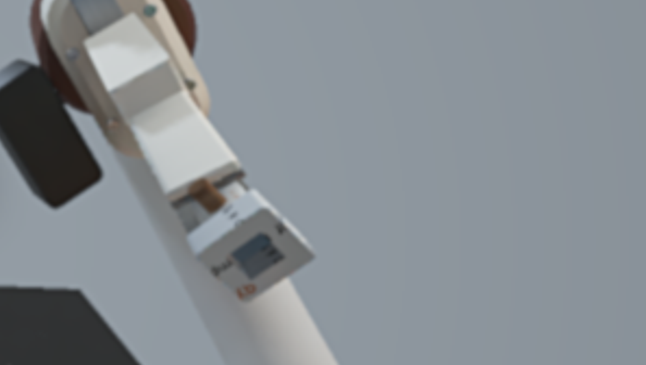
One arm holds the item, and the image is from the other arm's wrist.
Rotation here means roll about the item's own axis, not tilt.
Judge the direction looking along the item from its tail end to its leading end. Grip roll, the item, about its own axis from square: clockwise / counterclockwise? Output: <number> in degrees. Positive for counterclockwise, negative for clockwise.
-14
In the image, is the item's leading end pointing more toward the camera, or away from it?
toward
